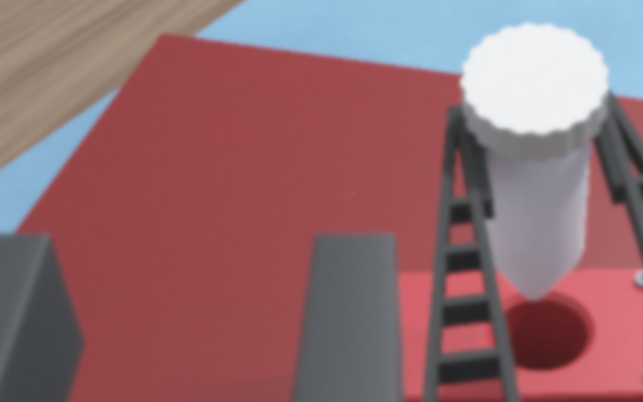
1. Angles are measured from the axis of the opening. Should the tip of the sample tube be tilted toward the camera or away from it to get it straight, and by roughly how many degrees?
Toward the camera, 11°
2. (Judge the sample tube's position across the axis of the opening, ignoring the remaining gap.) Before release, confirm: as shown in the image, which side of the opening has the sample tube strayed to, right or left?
Left
